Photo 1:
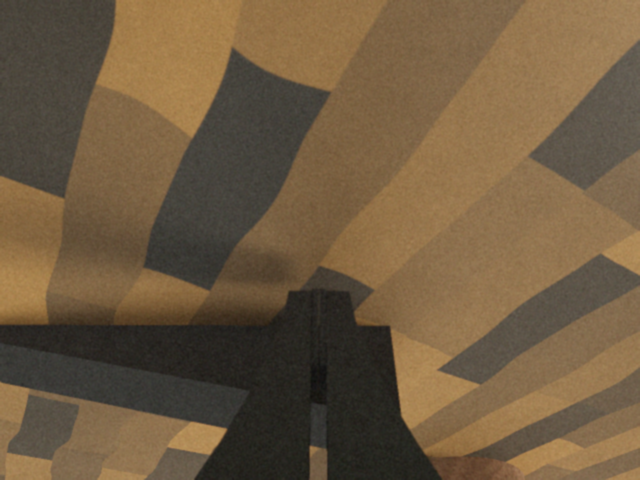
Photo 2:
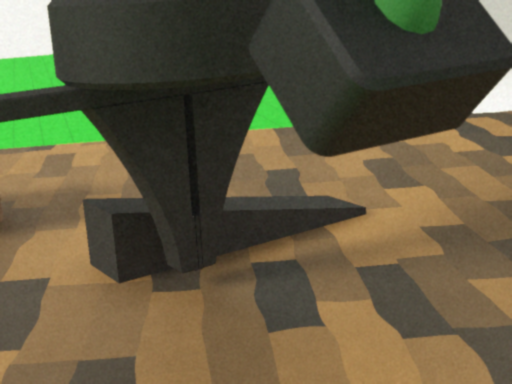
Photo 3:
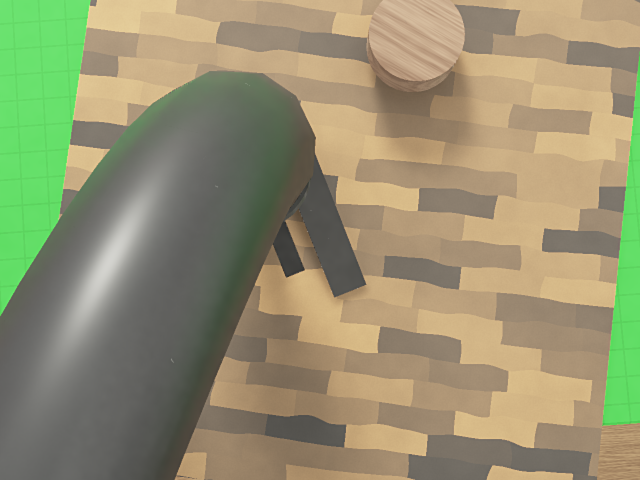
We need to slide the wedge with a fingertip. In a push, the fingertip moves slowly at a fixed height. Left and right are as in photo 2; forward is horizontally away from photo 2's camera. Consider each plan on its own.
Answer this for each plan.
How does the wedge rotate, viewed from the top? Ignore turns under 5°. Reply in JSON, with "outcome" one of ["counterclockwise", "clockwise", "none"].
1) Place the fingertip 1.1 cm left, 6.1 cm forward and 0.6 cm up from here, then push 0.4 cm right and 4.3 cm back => {"outcome": "counterclockwise"}
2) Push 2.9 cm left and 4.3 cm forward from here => {"outcome": "clockwise"}
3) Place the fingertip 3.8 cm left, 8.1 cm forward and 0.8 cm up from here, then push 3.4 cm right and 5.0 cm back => {"outcome": "counterclockwise"}
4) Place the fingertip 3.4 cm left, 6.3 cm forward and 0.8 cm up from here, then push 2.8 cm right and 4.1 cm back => {"outcome": "counterclockwise"}
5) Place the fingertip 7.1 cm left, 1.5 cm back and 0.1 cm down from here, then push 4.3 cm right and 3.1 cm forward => {"outcome": "none"}
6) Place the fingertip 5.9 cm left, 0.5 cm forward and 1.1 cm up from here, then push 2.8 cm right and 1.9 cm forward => {"outcome": "none"}
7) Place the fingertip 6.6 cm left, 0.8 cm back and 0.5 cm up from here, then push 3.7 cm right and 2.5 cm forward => {"outcome": "none"}
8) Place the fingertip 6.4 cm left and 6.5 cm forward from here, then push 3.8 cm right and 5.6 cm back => {"outcome": "counterclockwise"}
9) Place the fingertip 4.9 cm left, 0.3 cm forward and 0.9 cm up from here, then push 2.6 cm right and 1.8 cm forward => {"outcome": "none"}
